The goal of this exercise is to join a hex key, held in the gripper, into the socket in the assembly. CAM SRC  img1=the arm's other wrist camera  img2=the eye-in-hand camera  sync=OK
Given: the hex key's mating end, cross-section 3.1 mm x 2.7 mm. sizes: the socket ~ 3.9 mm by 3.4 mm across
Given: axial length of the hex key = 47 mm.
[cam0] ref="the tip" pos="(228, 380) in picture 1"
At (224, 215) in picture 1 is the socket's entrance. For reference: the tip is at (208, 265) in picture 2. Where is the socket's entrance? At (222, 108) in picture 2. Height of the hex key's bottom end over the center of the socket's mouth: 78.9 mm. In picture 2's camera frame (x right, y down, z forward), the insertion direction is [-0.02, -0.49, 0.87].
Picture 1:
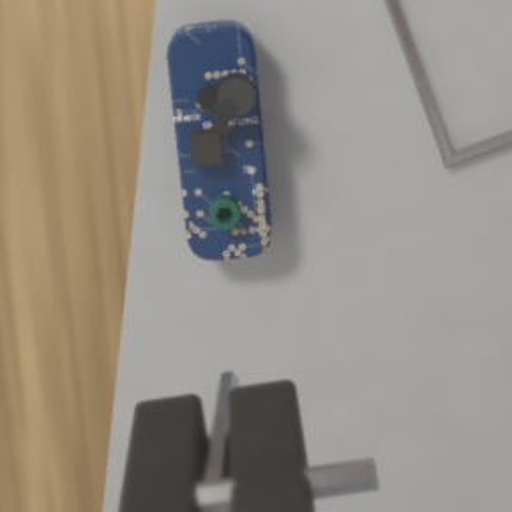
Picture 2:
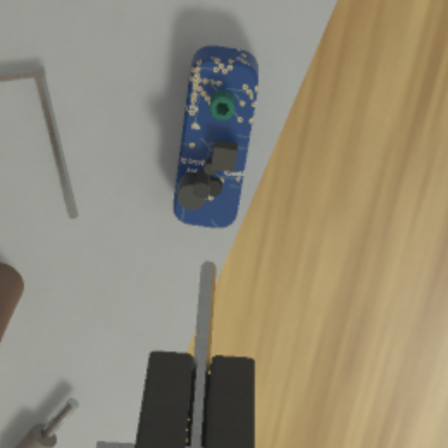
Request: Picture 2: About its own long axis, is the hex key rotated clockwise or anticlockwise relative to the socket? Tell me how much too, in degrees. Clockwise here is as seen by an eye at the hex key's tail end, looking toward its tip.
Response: Can't tell exactly from this view: probably between 21° clockwise and 9° anticlockwise. A closer look or another angle would help.
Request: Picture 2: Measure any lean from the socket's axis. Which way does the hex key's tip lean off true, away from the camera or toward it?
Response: Toward
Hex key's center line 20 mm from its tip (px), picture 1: (223, 422)
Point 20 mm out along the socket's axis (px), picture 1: (225, 246)
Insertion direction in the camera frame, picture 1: [0.00, -0.18, 0.98]
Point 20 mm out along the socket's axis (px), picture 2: (219, 140)
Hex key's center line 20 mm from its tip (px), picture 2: (203, 340)
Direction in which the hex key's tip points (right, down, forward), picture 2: [0.00, -0.66, 0.75]
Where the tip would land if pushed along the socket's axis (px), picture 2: (221, 110)
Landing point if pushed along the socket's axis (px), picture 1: (225, 214)
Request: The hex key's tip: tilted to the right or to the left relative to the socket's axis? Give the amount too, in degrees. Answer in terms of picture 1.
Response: 2° right
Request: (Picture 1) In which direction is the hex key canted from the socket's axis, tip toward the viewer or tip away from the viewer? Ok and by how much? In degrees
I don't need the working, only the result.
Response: 11° away
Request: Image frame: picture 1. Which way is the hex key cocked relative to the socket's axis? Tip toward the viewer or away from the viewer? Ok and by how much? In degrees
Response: 11° away
